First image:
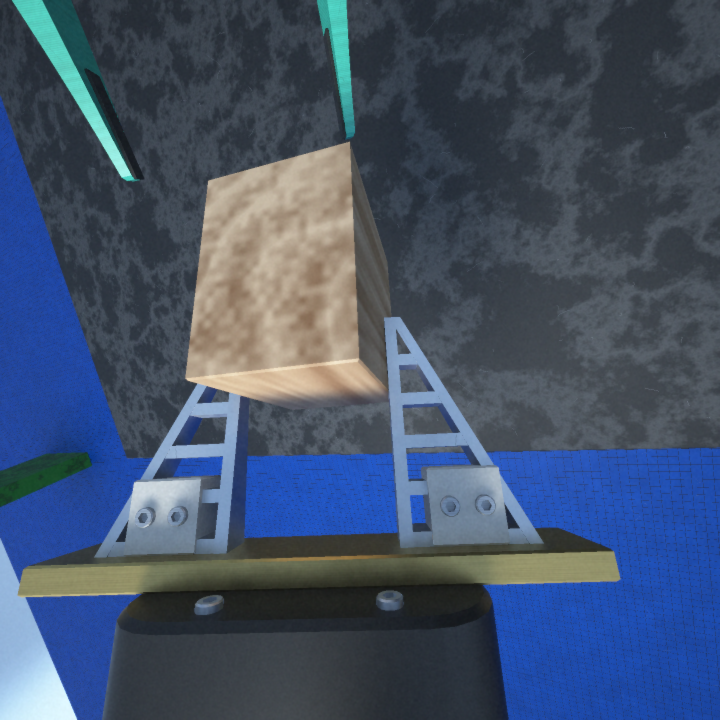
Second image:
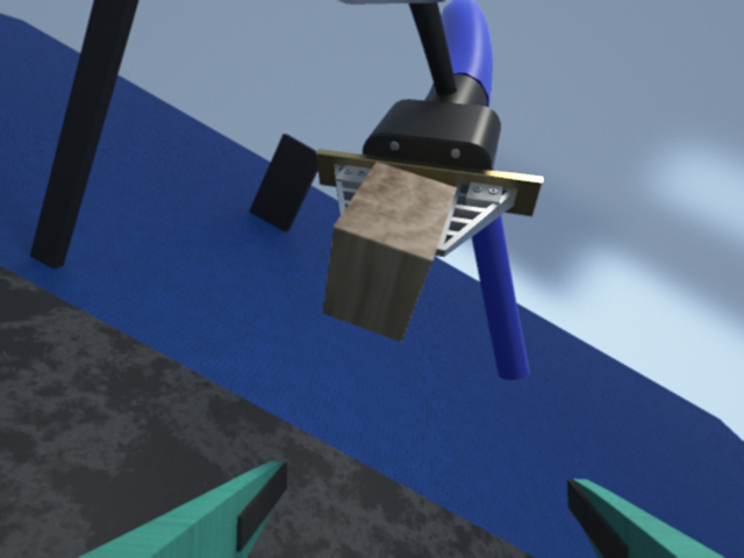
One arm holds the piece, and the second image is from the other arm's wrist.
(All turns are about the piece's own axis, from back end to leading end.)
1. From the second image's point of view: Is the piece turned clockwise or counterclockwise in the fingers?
Clockwise
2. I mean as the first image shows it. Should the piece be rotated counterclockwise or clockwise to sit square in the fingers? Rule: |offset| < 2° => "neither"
Clockwise
